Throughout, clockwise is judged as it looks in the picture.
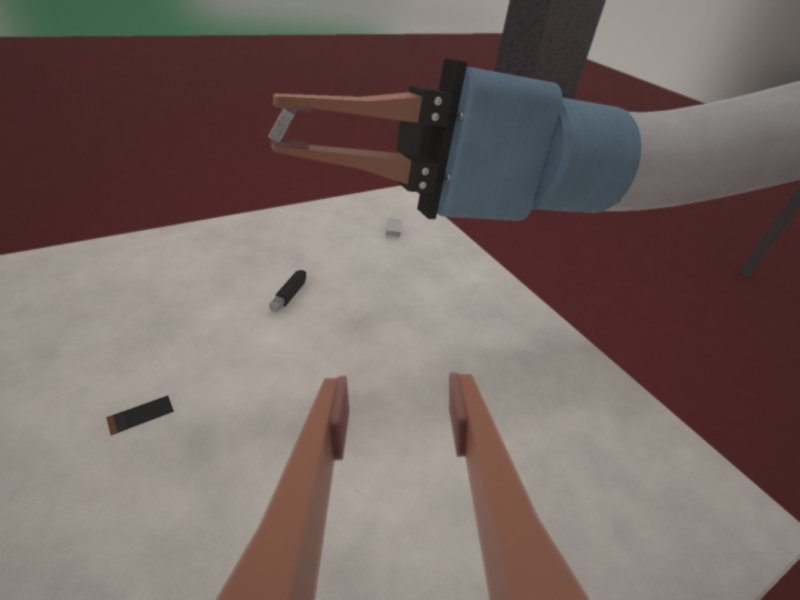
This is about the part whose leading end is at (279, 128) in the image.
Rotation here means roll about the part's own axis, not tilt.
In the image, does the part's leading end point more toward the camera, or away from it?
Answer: Toward
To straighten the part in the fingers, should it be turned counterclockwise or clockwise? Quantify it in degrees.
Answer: Counterclockwise, 25.3°
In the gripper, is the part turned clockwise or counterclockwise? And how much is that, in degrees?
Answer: Clockwise, 25.3°
